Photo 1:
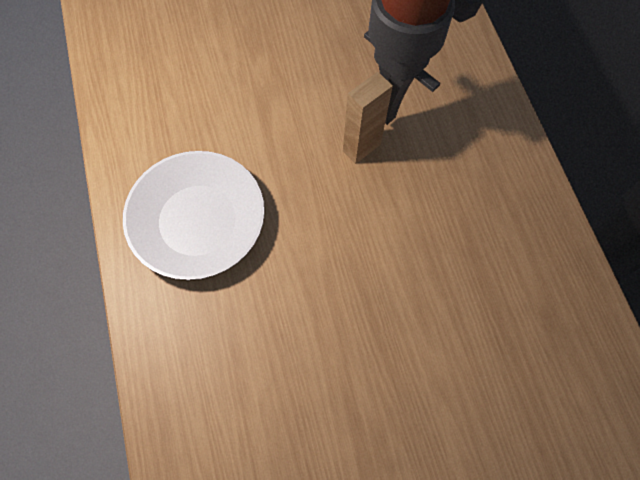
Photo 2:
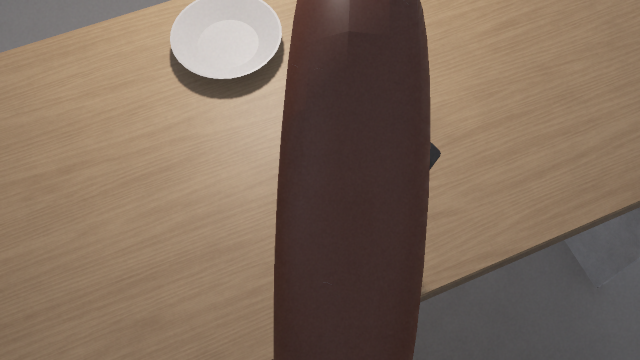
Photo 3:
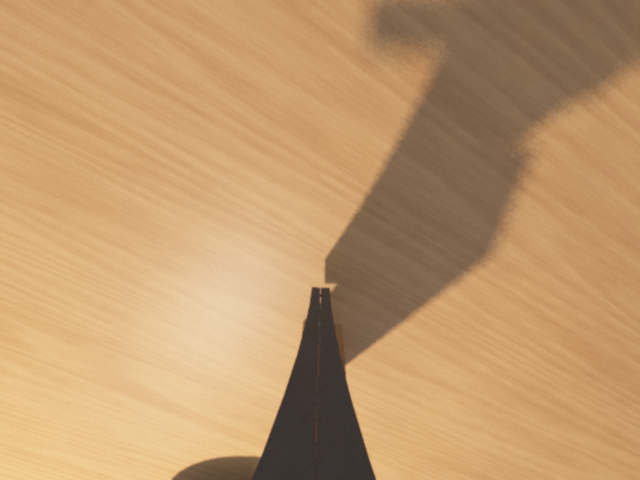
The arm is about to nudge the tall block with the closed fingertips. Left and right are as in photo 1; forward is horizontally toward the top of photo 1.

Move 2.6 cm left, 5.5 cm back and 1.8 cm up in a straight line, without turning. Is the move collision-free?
No
